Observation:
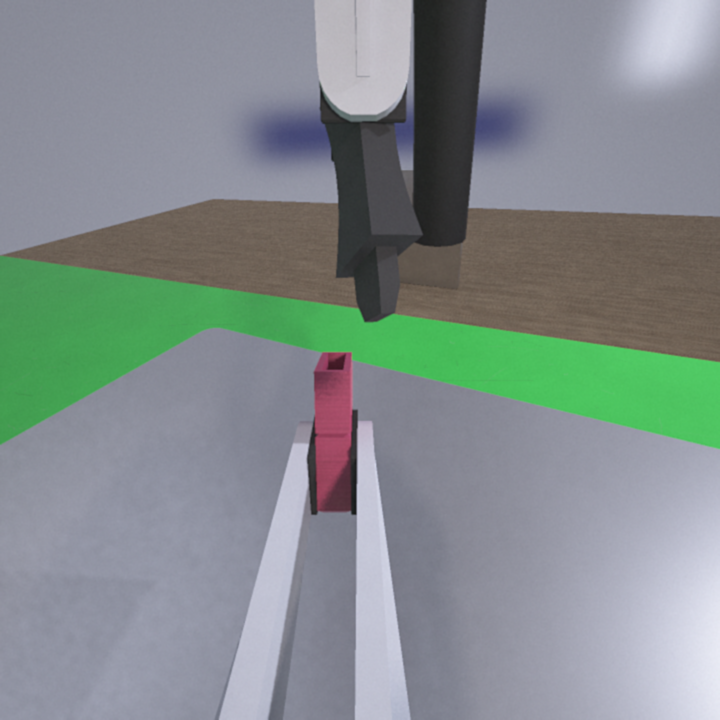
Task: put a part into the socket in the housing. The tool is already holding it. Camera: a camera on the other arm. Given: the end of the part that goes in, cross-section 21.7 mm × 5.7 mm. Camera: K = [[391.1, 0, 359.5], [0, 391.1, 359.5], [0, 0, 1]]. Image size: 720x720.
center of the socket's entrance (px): x=334, y=360
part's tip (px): x=378, y=318
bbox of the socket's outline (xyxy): [321, 353, 346, 369]
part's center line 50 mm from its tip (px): x=361, y=147
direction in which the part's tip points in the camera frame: [0.10, 0.99, -0.05]

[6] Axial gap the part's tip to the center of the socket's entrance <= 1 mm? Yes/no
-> no
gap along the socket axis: 13.5 mm
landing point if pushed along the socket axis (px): x=378, y=364
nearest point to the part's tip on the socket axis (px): x=334, y=316
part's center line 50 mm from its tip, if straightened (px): x=381, y=123

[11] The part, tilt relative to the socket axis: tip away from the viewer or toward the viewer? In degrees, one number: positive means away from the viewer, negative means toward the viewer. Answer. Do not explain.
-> -16

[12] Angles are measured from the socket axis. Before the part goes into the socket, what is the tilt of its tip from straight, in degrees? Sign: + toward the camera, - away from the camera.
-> +16°

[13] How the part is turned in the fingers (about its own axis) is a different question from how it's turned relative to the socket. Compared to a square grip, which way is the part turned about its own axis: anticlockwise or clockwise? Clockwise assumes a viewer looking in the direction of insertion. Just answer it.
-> anticlockwise

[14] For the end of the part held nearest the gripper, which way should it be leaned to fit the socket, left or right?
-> right

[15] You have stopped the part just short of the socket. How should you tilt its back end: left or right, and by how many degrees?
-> Right, 5°

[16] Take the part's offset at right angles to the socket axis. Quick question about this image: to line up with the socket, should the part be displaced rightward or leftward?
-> It should be displaced leftward.

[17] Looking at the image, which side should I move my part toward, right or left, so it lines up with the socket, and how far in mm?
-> Left, 12.9 mm

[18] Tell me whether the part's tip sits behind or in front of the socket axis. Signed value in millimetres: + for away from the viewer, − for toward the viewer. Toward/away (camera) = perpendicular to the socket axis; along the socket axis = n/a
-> -4.4

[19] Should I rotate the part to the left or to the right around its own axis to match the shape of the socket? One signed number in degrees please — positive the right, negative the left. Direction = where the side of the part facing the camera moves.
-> -17
